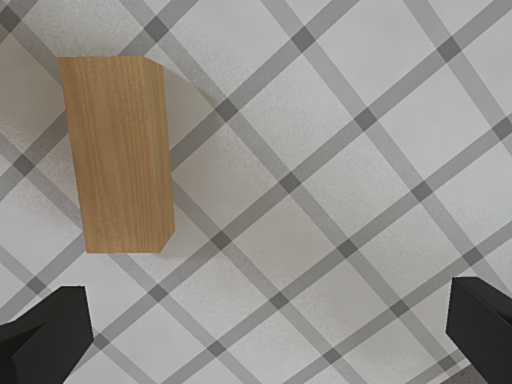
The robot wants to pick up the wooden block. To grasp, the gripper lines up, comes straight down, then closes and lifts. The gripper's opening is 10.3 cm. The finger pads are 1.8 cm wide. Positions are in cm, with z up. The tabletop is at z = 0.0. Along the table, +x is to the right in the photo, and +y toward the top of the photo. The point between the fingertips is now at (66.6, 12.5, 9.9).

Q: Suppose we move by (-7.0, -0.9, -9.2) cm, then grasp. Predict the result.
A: It's held firmly, and lifts cleanly.

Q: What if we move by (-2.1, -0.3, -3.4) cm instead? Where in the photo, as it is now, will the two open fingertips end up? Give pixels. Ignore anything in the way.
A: (80, 268) and (343, 262)

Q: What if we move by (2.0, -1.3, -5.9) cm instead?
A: (198, 264) and (417, 258)
